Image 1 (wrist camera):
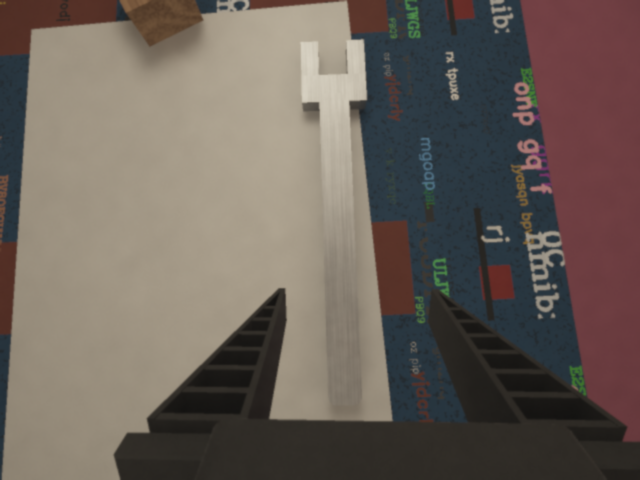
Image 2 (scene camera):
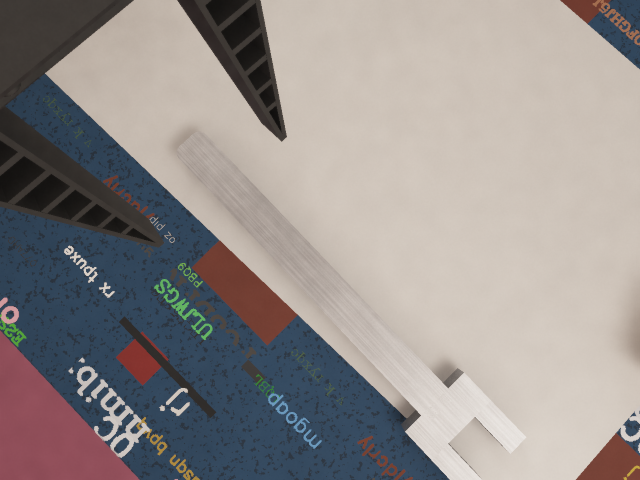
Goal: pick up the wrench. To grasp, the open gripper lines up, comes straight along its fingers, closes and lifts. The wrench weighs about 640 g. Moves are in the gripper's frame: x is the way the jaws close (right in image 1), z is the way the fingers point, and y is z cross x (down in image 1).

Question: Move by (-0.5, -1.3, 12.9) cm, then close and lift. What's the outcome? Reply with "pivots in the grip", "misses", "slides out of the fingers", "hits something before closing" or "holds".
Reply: holds

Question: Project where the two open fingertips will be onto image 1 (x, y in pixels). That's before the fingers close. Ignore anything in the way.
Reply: (298, 194) and (376, 195)

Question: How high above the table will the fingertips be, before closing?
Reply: 1.3 cm

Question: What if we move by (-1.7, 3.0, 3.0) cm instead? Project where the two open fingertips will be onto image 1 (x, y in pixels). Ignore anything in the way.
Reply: (259, 327) and (371, 329)

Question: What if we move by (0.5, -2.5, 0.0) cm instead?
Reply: (296, 241) and (449, 242)

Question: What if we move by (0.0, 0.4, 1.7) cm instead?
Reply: (291, 292) and (418, 293)

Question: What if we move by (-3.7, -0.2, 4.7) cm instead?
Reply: (223, 252) and (331, 253)

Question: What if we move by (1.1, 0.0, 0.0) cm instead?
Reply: (314, 304) and (458, 306)

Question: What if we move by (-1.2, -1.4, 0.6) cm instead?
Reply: (254, 264) and (396, 264)

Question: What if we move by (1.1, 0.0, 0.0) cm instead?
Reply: (314, 304) and (458, 306)
